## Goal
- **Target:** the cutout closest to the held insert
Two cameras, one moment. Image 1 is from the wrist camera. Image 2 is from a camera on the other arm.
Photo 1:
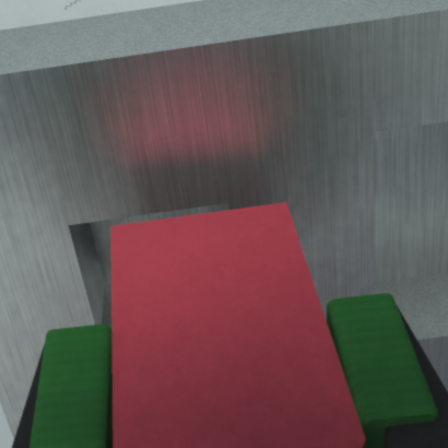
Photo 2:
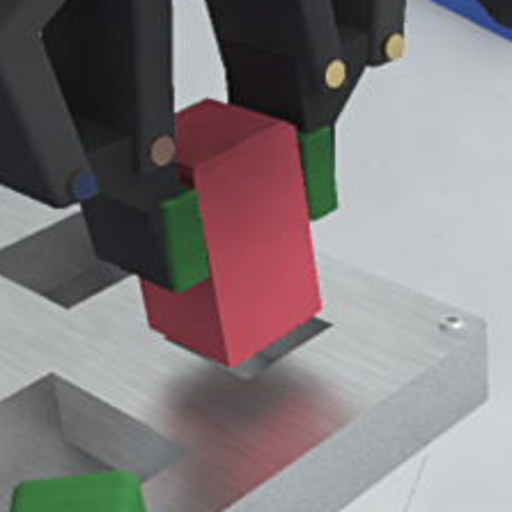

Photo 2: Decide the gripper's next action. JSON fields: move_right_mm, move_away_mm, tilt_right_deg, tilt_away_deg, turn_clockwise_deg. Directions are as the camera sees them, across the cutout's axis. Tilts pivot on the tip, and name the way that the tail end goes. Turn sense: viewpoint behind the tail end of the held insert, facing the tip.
{"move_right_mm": 2.0, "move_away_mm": 8.1, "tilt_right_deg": 3, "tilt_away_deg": 0, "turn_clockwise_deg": -2}
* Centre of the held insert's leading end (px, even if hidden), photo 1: [205, 275]
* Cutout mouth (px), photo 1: [161, 277]
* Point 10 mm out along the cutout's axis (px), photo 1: [163, 323]
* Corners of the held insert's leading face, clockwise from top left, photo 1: [121, 226], [275, 205], [281, 318], [142, 337]
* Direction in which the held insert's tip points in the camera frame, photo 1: [-0.09, -0.56, 0.83]
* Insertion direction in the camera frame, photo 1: [-0.05, -0.53, 0.85]
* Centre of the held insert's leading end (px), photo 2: [236, 324]
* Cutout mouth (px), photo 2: [248, 331]
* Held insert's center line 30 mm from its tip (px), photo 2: [209, 178]
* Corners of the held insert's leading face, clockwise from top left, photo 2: [159, 332], [241, 284], [314, 315], [231, 368]
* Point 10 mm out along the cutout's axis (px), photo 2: [243, 286]
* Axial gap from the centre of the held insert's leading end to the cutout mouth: 6.9 mm
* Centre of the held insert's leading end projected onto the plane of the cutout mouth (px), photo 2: [240, 356]
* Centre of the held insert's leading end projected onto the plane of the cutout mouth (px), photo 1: [202, 245]
